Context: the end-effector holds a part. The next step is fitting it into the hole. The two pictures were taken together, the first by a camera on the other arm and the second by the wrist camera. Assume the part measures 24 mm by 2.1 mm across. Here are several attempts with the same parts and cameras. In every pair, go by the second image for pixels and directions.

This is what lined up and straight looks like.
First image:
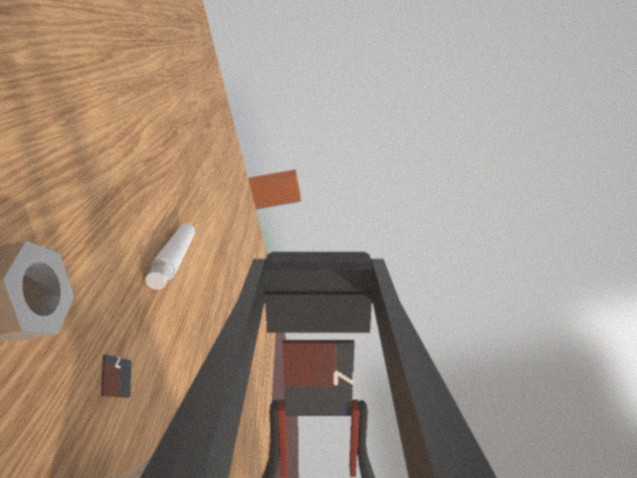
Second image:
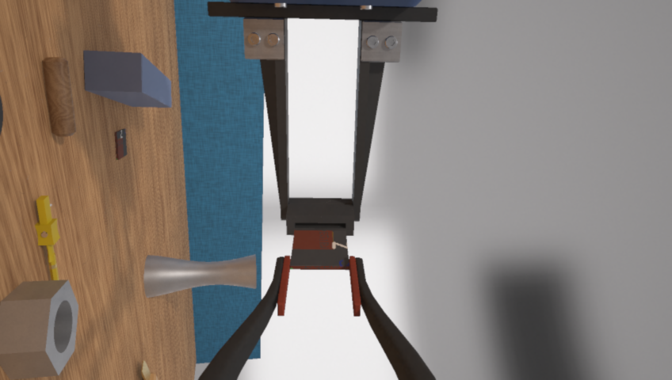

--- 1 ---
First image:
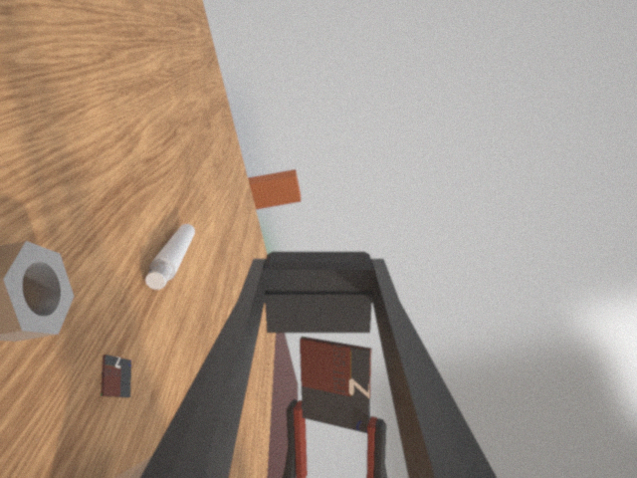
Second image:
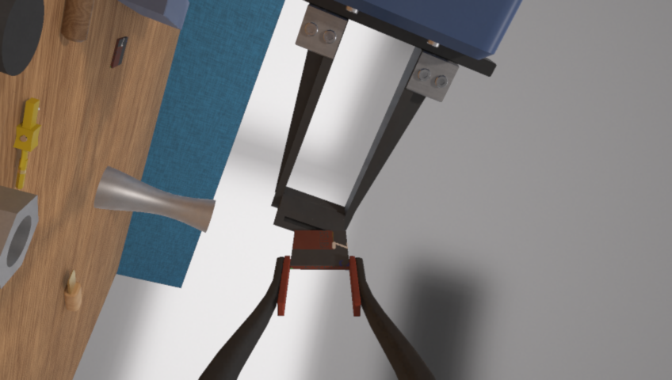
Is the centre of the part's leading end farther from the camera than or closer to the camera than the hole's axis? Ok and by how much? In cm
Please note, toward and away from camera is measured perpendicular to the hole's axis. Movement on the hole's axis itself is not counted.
0.1 cm closer

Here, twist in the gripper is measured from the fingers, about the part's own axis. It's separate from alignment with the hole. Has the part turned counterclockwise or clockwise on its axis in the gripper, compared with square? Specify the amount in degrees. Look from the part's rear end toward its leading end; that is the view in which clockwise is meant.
0.0°

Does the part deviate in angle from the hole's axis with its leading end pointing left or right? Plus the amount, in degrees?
2.3° left

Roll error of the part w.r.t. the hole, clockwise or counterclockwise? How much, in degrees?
19.6° counterclockwise

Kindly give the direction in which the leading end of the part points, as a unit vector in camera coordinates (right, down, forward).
[-0.02, -0.36, 0.93]

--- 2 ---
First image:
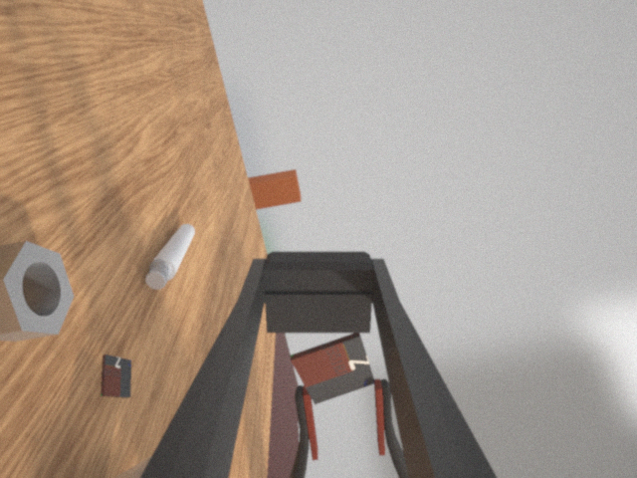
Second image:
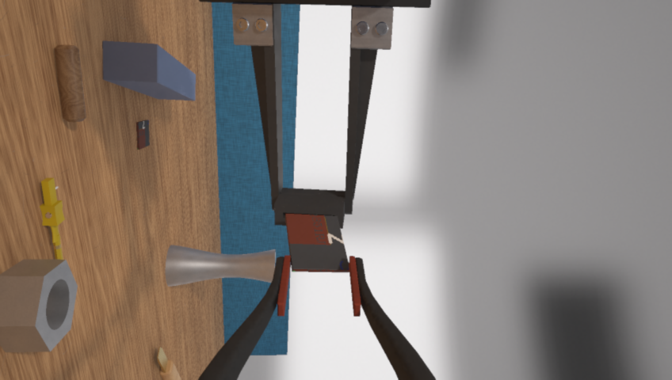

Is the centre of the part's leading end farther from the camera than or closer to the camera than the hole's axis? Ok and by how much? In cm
0.4 cm closer

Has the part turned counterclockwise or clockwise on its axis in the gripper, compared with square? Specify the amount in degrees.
11.2° clockwise

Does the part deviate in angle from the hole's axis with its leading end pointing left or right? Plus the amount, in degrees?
18.5° left

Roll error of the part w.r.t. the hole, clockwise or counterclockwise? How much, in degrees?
10.7° clockwise

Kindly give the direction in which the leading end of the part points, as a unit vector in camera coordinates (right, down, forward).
[-0.17, -0.65, 0.74]

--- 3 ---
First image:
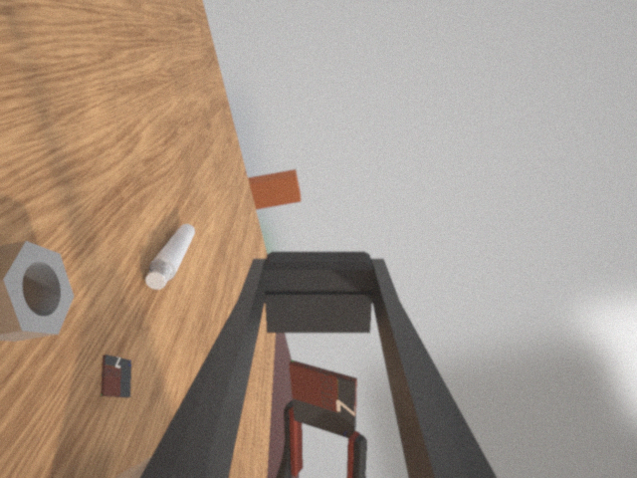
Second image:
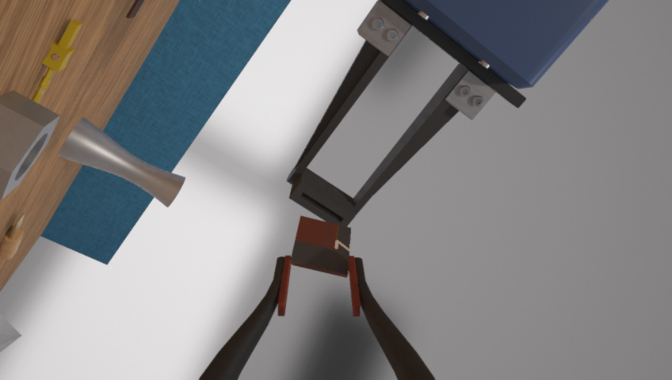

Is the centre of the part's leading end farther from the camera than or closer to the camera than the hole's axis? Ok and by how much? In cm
0.1 cm closer

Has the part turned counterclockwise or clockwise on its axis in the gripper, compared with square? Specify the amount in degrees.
12.4° clockwise

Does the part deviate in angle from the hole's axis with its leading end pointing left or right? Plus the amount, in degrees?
3.2° right

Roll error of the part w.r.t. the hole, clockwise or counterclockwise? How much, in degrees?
21.1° counterclockwise

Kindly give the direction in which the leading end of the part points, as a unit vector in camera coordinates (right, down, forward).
[0.07, -0.53, 0.85]

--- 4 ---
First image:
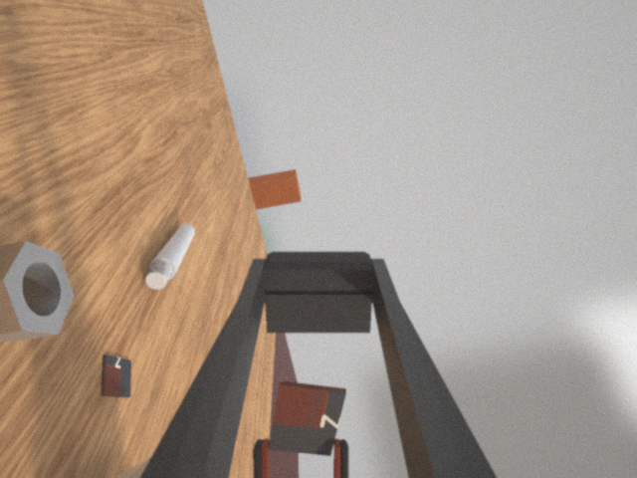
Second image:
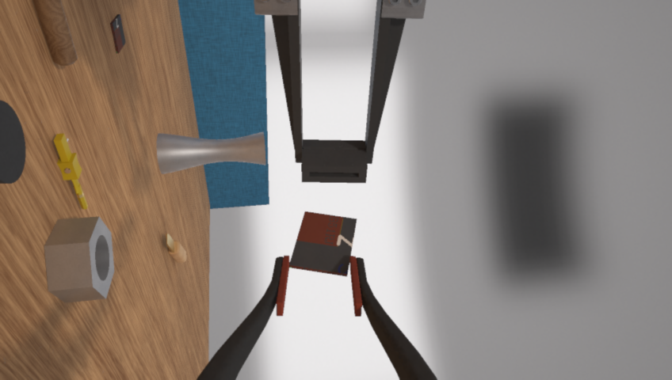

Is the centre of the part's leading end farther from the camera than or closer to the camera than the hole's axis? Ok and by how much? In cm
0.1 cm farther

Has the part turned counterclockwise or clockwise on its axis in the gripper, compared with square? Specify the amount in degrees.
1.2° clockwise

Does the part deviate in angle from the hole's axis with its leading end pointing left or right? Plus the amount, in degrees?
9.5° right

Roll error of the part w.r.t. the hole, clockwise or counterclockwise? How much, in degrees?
1.2° clockwise

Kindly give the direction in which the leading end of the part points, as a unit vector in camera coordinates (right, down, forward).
[0.15, -0.65, 0.74]

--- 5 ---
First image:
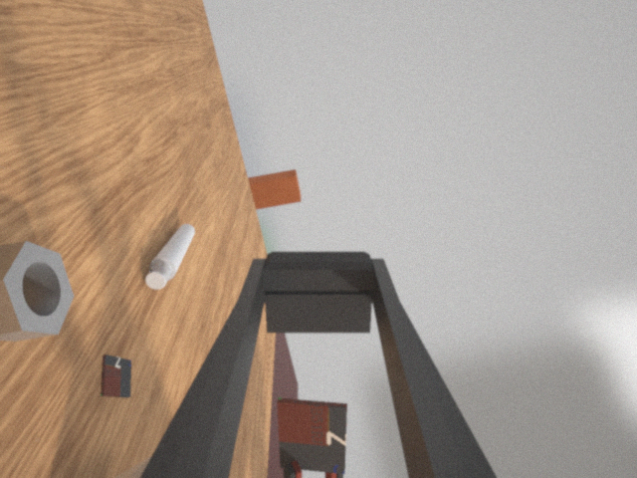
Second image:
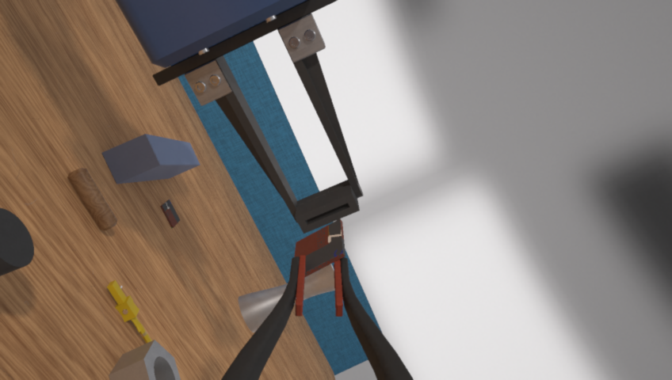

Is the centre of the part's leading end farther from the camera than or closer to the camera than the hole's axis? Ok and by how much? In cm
0.4 cm closer

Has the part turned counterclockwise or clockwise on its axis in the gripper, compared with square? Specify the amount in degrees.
31.7° counterclockwise

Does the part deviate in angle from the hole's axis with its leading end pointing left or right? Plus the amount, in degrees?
0.0°

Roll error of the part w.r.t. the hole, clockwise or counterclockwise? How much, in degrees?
6.3° counterclockwise

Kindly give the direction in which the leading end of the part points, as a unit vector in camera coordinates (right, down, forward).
[-0.03, -0.37, 0.93]
